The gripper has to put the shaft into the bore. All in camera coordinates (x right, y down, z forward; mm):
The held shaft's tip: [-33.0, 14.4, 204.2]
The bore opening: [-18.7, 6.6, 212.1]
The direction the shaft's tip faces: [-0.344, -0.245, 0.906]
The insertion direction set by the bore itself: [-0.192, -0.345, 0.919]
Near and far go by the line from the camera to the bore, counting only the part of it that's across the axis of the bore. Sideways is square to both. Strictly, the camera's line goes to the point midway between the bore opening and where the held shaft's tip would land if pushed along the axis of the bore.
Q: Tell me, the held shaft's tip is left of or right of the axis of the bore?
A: Left

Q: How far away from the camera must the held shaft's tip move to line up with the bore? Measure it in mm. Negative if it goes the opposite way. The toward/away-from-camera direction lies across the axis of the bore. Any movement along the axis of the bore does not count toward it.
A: -2

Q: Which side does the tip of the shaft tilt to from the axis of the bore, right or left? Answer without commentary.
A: Left

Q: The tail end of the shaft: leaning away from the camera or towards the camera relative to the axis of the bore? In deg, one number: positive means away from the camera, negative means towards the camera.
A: -4
